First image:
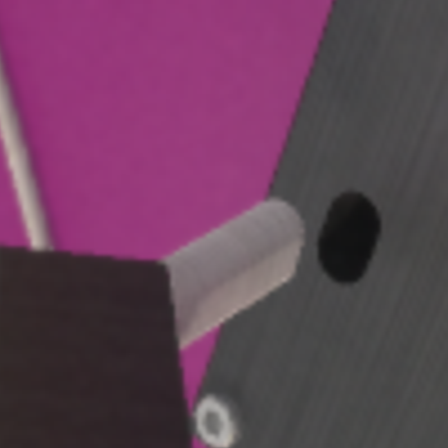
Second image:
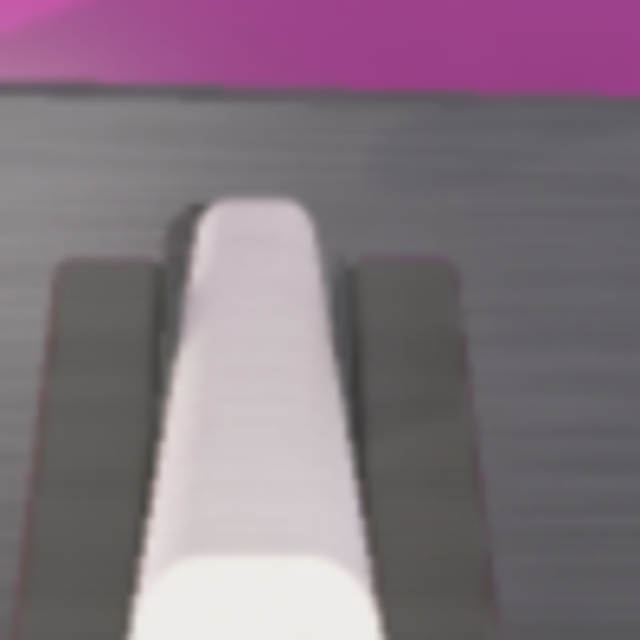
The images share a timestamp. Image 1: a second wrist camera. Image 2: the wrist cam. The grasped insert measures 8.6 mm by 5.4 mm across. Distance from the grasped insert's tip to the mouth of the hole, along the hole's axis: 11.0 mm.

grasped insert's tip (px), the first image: [275, 241]
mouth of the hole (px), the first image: [348, 238]
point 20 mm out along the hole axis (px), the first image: [213, 269]
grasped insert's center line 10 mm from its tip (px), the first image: [214, 278]
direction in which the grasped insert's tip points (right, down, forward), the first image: [0.64, -0.32, 0.70]
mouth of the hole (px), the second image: [224, 251]
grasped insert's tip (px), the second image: [255, 241]
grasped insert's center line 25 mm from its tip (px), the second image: [255, 320]
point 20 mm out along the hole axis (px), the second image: [258, 254]
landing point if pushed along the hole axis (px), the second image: [237, 240]
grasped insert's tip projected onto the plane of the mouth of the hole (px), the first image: [346, 225]

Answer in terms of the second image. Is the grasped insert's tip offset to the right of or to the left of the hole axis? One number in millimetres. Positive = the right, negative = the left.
1

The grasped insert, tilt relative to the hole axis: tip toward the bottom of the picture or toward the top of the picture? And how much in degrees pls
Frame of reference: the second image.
9 degrees up

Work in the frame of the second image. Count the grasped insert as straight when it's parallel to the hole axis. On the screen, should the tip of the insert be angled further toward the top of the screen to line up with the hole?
No

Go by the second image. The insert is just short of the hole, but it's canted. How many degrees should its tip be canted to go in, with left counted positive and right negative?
+8°

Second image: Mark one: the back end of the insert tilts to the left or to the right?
left

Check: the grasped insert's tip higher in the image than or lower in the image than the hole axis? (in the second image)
higher

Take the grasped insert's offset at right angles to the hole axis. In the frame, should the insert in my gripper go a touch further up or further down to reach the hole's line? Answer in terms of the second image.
down
